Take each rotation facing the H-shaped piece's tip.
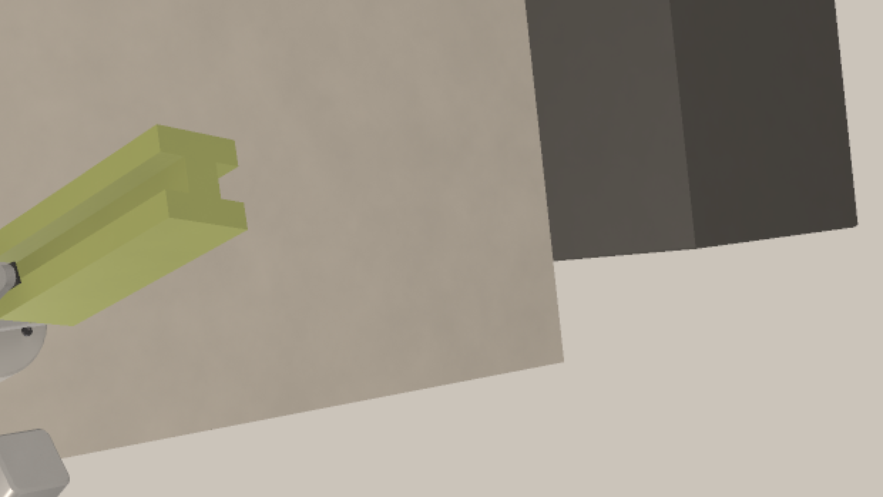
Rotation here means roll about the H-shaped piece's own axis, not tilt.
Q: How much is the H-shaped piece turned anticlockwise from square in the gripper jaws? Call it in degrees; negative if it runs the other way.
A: -11

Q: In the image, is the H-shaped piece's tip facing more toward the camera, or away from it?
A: Toward
